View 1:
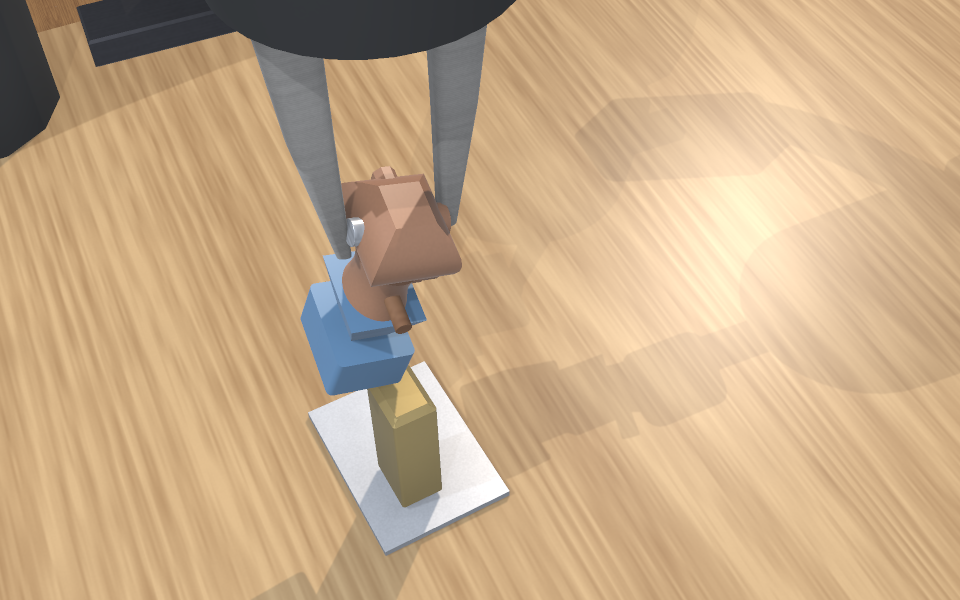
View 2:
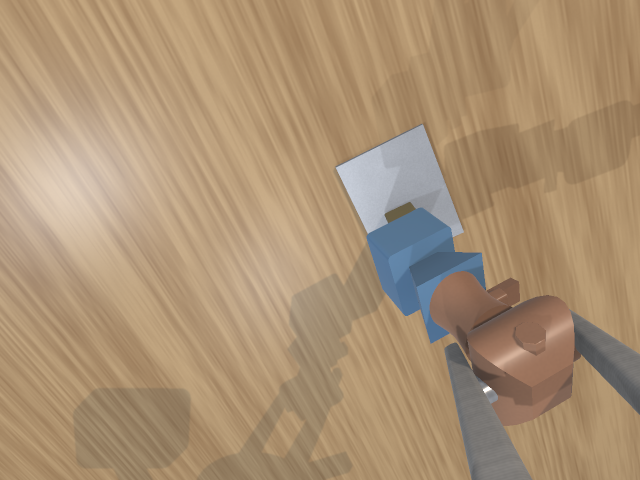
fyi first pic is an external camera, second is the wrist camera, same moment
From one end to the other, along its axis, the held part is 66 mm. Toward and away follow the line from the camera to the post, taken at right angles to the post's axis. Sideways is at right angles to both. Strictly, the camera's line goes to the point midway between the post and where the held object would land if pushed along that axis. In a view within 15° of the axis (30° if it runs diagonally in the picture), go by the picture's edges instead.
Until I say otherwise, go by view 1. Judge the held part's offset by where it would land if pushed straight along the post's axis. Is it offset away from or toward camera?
Away
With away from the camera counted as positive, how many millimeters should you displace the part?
-11.9 mm
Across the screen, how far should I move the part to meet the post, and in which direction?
12.3 mm to the right
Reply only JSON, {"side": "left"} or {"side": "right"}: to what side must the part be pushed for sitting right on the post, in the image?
{"side": "right"}
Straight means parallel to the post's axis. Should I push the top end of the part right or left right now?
Left
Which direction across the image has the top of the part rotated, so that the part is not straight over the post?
Right
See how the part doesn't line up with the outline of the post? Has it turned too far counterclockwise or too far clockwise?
clockwise
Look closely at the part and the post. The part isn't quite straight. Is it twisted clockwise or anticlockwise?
clockwise
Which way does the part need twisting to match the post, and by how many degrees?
Counterclockwise, 6°
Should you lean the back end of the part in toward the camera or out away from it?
away
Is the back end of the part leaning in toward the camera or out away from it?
toward
